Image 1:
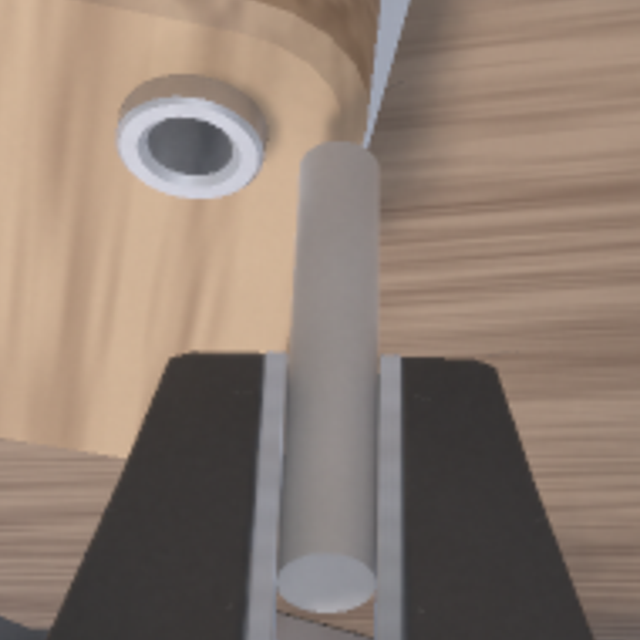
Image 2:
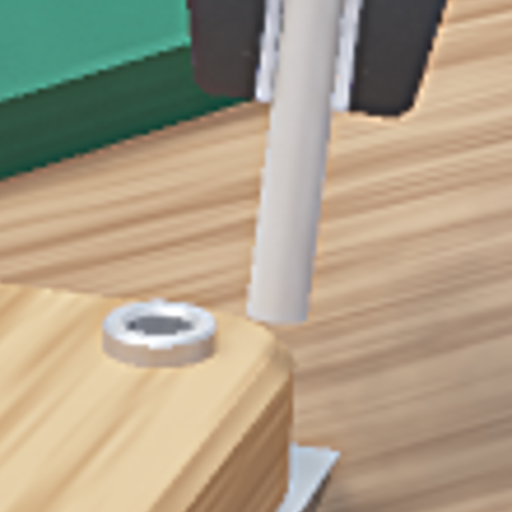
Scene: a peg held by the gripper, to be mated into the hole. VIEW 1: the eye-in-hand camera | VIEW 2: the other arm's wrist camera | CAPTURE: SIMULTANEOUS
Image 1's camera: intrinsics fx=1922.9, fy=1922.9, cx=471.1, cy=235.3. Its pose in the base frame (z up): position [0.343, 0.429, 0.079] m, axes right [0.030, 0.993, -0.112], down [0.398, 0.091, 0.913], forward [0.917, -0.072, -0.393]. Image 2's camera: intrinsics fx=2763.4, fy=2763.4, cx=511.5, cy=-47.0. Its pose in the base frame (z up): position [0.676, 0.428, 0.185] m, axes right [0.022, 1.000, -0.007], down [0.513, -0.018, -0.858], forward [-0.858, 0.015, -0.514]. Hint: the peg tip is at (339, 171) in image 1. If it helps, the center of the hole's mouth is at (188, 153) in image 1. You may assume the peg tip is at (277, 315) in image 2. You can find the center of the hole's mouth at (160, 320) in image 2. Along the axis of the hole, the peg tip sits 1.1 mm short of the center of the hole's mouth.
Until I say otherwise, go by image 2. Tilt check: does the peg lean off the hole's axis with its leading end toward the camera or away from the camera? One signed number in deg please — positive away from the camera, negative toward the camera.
-5.8
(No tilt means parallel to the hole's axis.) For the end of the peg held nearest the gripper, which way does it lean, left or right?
right
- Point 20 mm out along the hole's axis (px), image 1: (146, 375)
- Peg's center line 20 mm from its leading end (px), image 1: (332, 376)
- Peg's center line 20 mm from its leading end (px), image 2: (302, 109)
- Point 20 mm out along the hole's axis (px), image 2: (166, 119)
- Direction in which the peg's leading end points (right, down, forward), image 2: [-0.13, 0.98, 0.13]
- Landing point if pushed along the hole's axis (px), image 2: (276, 326)
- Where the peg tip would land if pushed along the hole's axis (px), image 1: (340, 159)
